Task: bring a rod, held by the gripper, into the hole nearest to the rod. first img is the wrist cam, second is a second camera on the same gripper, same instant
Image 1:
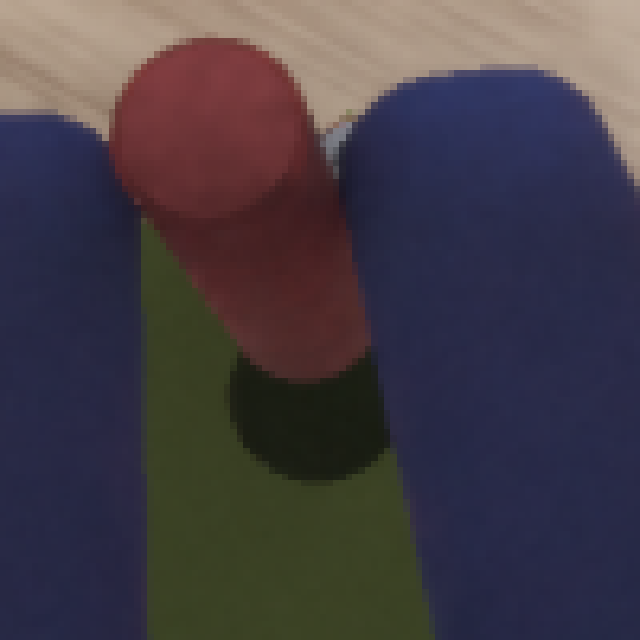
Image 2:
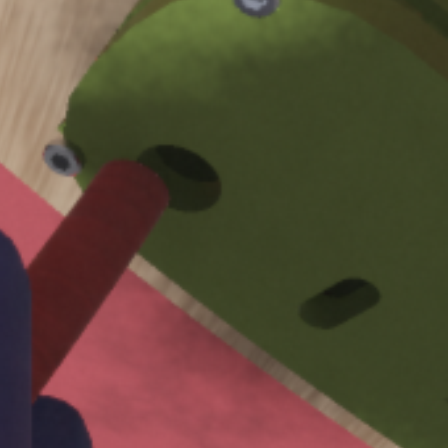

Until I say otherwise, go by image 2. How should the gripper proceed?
Shift the rod 3.4 mm to the right and 3.0 mm toward the viewer. Then guide it straight in.
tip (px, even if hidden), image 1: x=305, y=307
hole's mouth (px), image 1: x=318, y=394
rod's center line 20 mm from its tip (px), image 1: x=263, y=231
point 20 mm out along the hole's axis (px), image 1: x=280, y=348
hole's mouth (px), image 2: x=177, y=179
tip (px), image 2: x=135, y=184
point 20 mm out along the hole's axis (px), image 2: x=95, y=315
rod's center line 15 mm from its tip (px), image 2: x=67, y=281
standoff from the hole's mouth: 0.8 mm
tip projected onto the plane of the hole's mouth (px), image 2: x=139, y=179
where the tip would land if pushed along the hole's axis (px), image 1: x=307, y=309
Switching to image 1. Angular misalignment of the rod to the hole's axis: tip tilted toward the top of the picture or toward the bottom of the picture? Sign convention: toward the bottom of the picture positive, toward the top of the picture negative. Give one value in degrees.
+2.4
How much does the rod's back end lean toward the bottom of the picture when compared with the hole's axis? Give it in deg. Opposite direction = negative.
-2.4
